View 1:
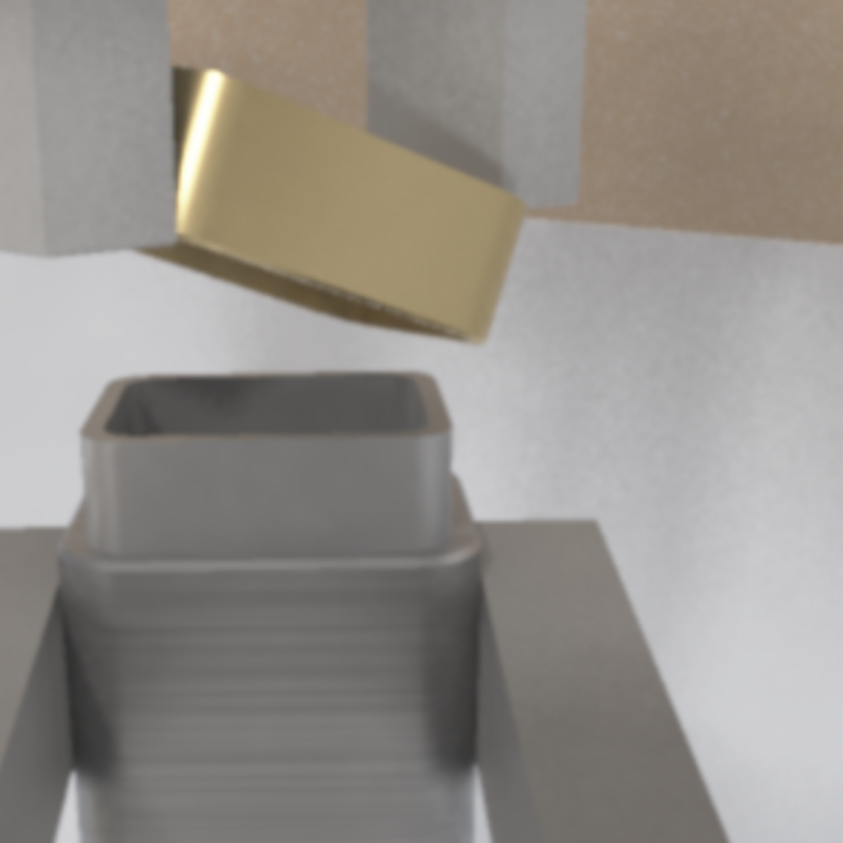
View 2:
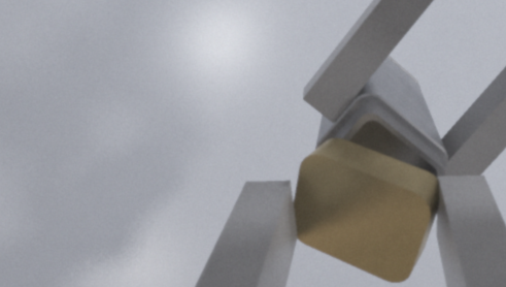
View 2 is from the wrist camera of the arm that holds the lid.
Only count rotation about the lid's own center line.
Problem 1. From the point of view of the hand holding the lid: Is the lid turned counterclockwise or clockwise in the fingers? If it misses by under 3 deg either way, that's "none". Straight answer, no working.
Clockwise
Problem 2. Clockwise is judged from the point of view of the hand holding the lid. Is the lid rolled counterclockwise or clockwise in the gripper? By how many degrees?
Clockwise, 15 deg
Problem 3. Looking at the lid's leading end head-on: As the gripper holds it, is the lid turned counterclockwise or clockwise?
Counterclockwise
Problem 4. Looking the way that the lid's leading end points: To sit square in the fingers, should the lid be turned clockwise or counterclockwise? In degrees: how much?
Counterclockwise, 15 deg
